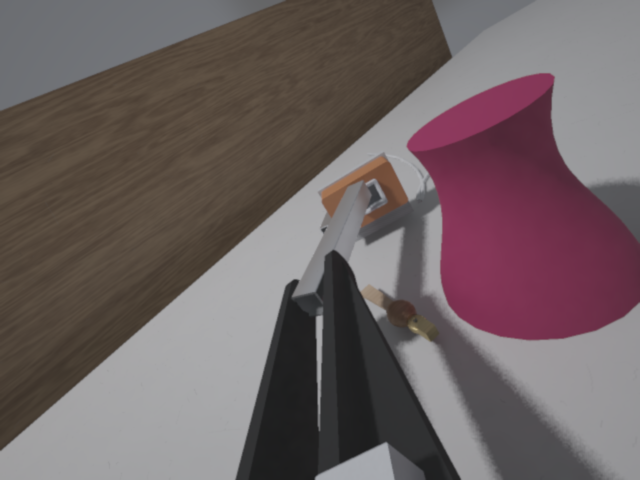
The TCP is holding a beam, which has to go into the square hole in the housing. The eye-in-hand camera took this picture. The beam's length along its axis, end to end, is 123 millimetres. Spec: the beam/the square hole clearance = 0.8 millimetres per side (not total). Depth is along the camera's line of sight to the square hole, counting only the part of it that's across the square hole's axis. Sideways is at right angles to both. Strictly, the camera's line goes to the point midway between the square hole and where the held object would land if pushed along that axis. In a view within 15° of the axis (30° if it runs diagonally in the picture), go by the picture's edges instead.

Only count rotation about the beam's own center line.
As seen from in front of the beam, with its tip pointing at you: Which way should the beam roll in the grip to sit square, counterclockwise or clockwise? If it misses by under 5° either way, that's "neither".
Clockwise
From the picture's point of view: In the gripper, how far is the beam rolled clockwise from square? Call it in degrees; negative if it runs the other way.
11
